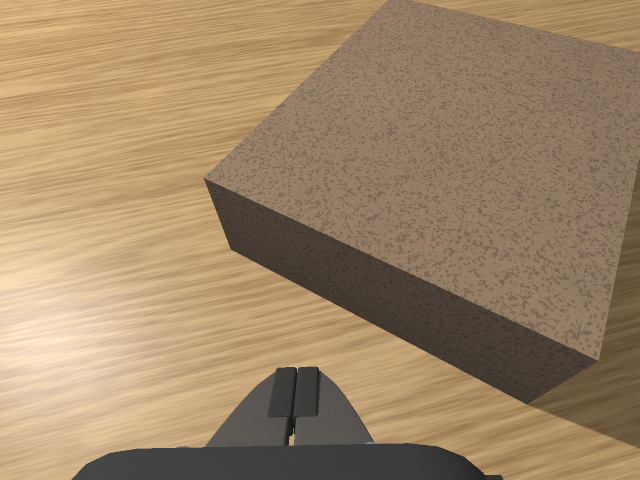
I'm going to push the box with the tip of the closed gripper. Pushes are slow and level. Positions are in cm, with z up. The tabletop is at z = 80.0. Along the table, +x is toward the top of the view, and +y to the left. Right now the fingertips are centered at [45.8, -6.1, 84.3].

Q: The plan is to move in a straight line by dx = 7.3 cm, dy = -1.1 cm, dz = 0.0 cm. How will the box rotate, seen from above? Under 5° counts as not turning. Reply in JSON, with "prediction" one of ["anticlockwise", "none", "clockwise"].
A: {"prediction": "clockwise"}

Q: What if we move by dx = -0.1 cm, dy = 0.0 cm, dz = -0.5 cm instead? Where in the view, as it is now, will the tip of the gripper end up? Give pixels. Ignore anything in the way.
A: [299, 385]

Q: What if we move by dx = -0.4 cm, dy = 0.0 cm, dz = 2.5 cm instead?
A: [289, 361]
